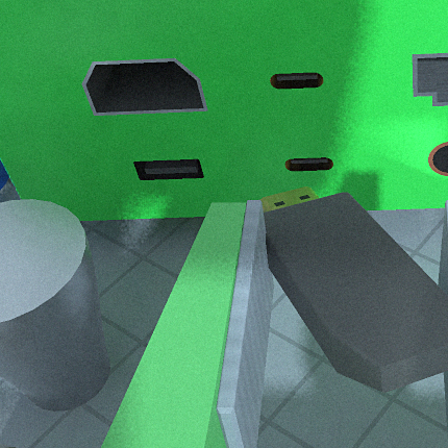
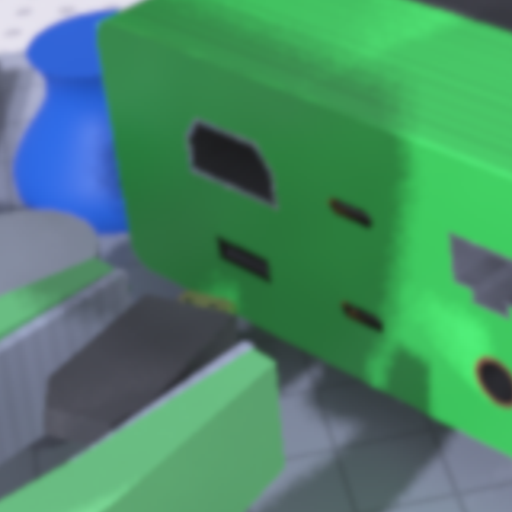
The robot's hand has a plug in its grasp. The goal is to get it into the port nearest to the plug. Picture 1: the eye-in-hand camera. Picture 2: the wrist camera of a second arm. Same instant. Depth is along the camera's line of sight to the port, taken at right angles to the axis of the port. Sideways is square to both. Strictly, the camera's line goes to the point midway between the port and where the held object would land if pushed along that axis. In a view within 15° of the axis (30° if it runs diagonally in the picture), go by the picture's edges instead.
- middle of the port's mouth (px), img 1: (296, 80)
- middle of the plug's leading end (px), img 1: (285, 198)
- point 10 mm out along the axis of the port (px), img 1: (292, 118)
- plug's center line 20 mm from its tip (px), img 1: (338, 264)
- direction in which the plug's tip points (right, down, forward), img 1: [-0.41, -0.46, 0.78]
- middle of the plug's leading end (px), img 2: (209, 303)
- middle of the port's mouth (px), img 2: (350, 212)
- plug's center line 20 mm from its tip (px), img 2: (151, 358)
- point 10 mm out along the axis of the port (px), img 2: (303, 244)
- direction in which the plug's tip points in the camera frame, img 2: [0.37, -0.17, 0.91]
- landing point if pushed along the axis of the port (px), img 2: (351, 209)
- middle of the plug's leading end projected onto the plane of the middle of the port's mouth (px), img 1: (298, 77)
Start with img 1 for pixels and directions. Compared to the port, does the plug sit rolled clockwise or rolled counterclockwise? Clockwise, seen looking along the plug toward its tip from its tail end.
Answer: clockwise
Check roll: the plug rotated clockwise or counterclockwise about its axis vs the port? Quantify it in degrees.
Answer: 3 deg clockwise
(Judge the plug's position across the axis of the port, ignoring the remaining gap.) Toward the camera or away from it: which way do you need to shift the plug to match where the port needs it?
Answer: Away
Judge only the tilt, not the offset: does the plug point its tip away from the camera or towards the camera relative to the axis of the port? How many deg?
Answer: 21 deg away
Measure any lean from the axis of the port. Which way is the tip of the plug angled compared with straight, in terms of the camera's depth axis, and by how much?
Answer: Away from the camera, 21°
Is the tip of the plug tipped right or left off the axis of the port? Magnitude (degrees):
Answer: 21 deg left
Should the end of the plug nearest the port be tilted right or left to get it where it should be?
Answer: right
